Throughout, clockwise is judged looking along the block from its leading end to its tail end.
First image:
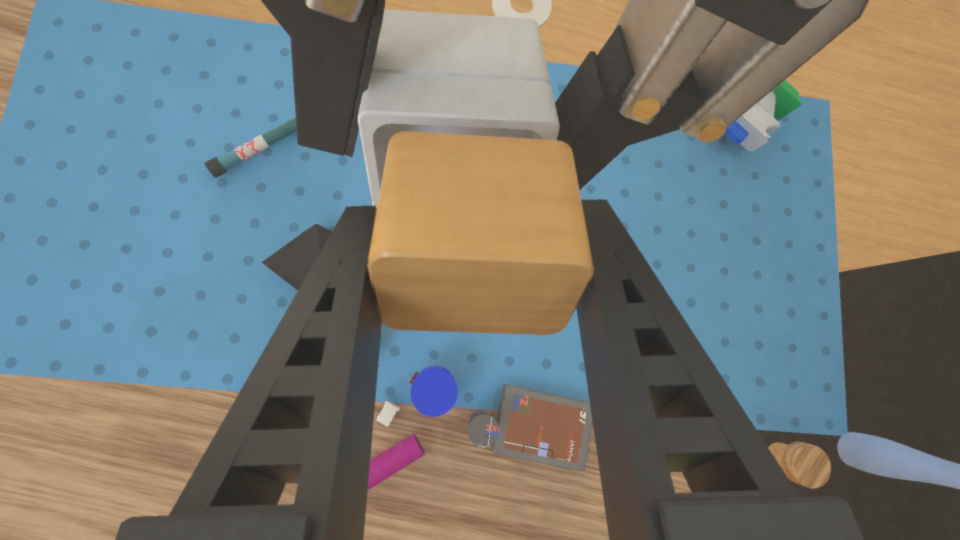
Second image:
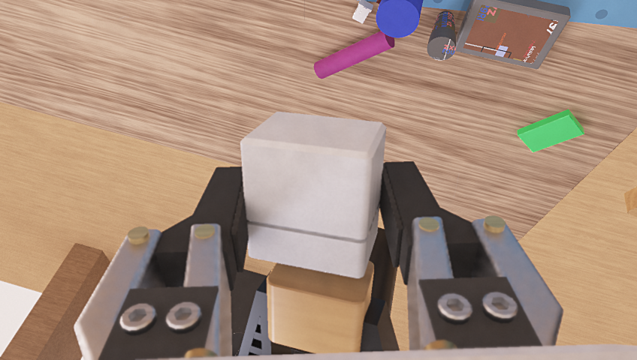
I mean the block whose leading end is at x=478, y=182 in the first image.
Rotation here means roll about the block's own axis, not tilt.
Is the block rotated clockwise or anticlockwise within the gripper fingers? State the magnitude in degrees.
anticlockwise, 5 deg
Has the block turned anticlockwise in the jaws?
yes
